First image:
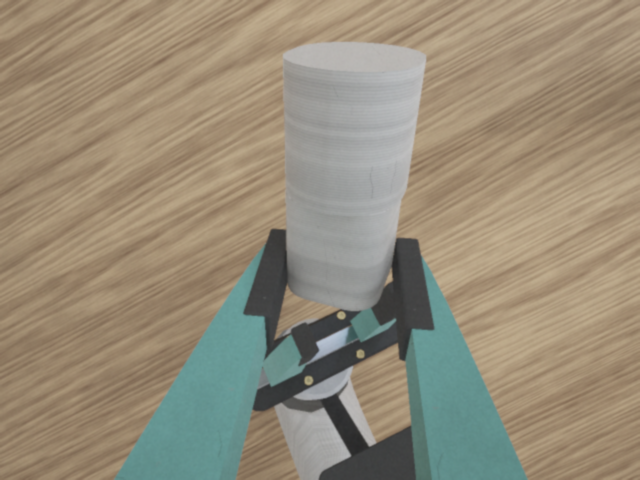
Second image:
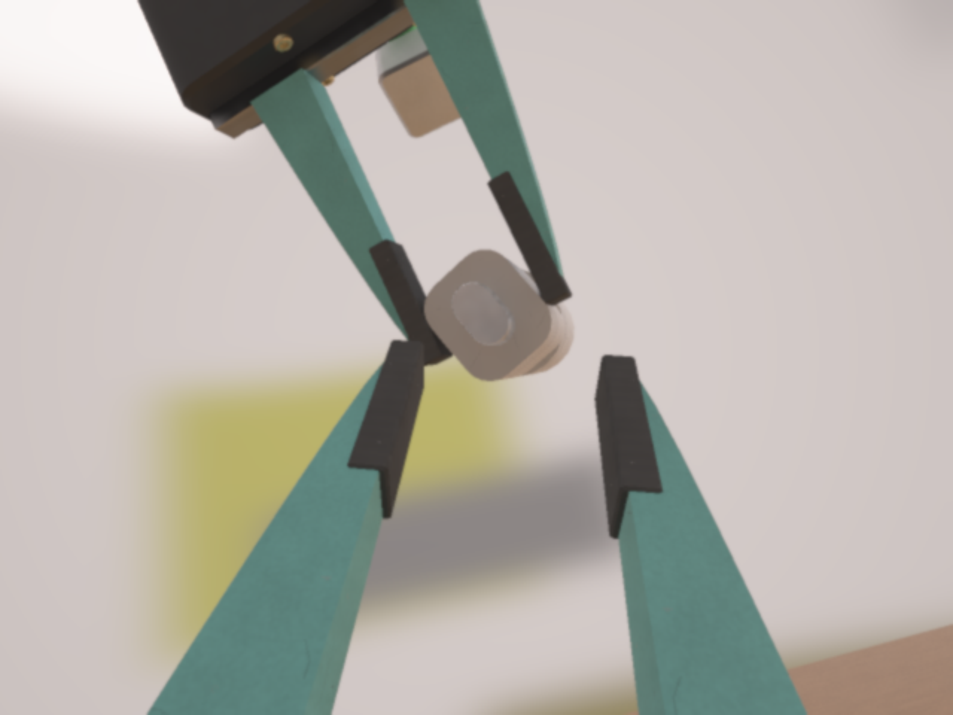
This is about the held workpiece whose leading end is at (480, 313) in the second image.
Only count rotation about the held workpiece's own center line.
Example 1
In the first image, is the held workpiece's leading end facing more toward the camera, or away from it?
away
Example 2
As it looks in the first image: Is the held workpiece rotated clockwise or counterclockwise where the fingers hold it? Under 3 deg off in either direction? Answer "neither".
clockwise
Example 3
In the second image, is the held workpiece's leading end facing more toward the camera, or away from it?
toward
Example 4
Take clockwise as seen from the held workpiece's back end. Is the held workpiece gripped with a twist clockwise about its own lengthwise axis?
yes
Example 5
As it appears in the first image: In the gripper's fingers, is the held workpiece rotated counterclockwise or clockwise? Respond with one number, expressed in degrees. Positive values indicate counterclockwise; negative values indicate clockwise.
-15
